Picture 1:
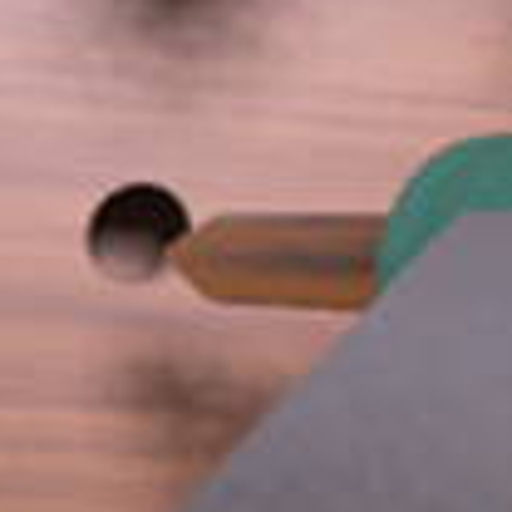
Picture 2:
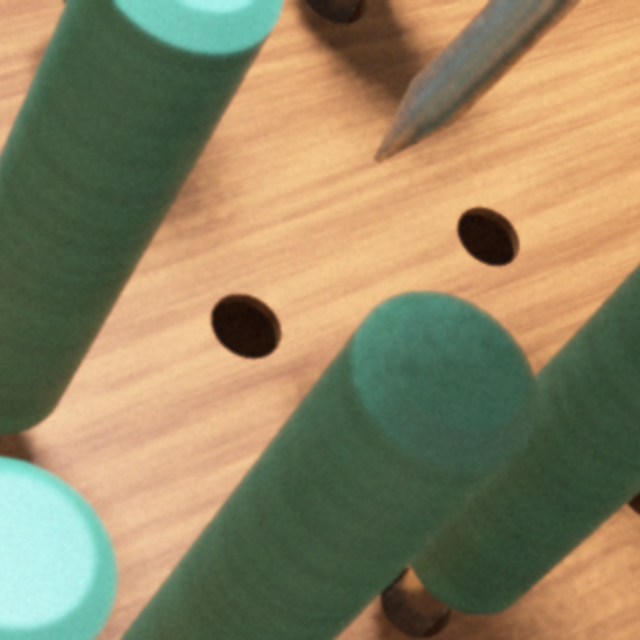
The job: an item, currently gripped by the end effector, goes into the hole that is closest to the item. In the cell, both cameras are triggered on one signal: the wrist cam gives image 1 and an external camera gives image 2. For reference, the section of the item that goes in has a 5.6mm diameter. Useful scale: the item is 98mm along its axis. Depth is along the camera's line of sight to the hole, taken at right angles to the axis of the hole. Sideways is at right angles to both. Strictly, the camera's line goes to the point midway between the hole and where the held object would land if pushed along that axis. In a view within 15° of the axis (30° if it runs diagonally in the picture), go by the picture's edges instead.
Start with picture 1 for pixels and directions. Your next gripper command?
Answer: Tilt the item's back end 22 deg left, pivoting on its tip. Move the item 1.4 mm up in the image. Then guide it straight in.
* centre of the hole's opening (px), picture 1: [139, 234]
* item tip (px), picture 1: [169, 254]
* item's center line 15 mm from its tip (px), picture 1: [279, 259]
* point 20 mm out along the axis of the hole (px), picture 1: [155, 233]
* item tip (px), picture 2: [377, 159]
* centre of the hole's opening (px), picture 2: [246, 326]
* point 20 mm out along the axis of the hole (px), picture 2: [315, 224]
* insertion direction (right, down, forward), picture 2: [-0.42, 0.42, 0.81]
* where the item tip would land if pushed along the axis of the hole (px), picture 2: [255, 335]
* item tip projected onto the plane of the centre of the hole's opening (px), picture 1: [140, 253]
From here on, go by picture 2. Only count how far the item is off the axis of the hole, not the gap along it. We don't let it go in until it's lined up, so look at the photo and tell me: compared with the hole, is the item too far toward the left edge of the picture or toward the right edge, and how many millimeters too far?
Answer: Toward the right edge, 1.3 mm
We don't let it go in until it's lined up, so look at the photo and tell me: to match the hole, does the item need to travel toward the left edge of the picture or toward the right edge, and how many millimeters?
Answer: Toward the left edge, 1.3 mm
